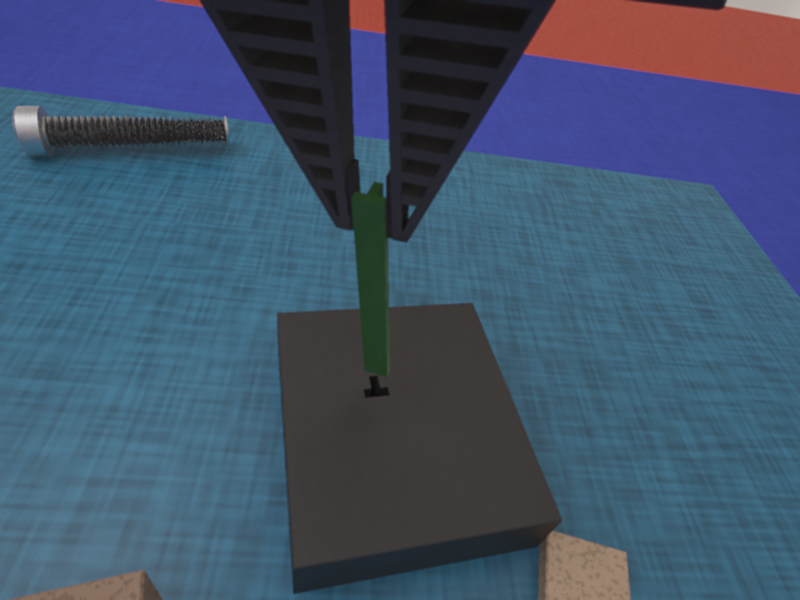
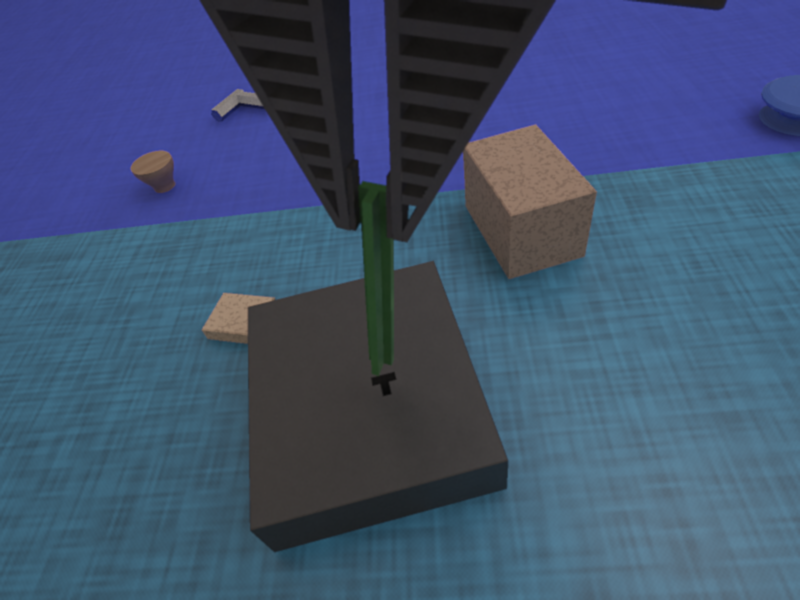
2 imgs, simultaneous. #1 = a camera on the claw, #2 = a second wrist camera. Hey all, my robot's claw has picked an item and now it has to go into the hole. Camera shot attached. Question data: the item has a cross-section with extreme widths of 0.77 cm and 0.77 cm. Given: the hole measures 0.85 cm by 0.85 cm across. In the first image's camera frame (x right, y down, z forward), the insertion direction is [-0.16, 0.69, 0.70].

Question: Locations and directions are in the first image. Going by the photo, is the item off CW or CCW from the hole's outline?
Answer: It's off 29° CW.
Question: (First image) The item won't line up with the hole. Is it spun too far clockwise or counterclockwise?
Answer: It's spun 29° too far clockwise.
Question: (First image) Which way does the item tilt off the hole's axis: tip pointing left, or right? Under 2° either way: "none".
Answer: Right
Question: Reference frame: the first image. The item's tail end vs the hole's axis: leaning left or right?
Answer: Left
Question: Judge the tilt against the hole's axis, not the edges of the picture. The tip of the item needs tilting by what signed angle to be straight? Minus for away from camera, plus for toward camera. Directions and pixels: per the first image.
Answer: +3°
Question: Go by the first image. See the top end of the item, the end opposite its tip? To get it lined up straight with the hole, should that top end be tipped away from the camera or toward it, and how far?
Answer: Away from the camera, 3 degrees.
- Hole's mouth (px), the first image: [375, 386]
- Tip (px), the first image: [379, 364]
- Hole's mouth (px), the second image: [384, 384]
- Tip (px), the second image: [379, 365]
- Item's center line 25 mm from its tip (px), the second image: [377, 314]
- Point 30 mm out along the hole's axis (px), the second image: [369, 331]
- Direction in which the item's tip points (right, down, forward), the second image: [-0.02, 0.68, 0.73]
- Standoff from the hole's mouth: 12 mm
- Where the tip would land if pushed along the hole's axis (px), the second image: [385, 385]
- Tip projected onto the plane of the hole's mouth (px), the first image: [375, 385]
